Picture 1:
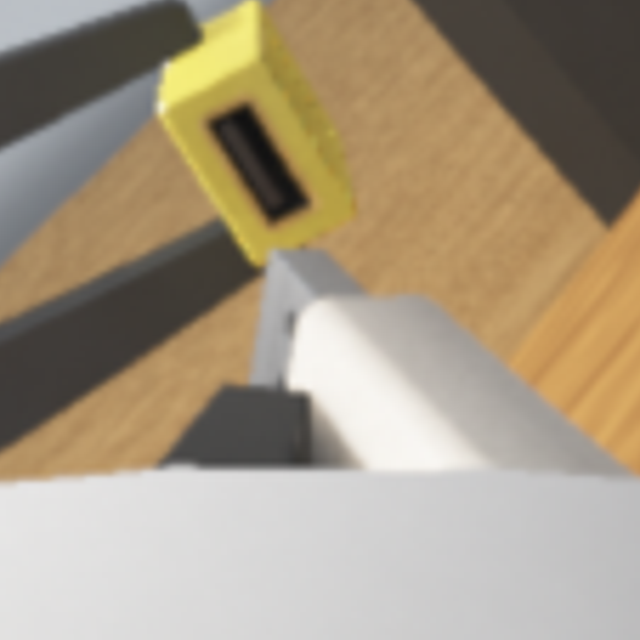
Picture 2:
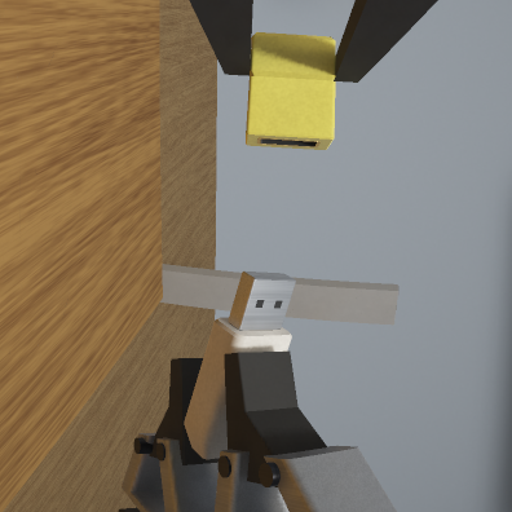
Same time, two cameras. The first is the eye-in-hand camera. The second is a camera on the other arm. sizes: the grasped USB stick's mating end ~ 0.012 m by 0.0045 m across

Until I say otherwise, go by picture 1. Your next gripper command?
Swing the grasped USB stick's tail end 19° to the left and 3° nearer to the camera, pivoting on its leading end. Roll it 39° anticlockwise, as seen from its tail end. Move the grasped USB stick 1.2 mm to the left and 1.9 mm nearer to the camera. Then slide it straight in.
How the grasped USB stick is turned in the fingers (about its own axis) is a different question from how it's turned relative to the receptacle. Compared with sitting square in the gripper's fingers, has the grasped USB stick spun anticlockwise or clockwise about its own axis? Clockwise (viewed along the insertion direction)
Clockwise
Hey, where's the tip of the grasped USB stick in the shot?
[285, 320]
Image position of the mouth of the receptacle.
[259, 164]
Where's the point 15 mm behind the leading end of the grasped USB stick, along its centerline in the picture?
[372, 420]
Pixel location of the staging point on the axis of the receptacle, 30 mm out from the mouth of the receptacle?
[268, 302]
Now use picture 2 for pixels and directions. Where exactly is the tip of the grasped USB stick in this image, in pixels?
[269, 275]
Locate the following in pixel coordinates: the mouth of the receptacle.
[288, 142]
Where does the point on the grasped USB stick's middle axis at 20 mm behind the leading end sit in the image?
[244, 358]
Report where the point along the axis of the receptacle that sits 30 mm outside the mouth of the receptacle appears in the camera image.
[280, 279]
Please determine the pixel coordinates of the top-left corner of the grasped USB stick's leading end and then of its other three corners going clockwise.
[241, 270], [283, 272], [297, 280], [254, 278]
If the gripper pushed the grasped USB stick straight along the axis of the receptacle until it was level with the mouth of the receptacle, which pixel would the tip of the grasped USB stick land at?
[278, 142]
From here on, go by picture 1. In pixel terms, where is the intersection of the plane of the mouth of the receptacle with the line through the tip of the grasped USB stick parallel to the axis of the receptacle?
[273, 182]
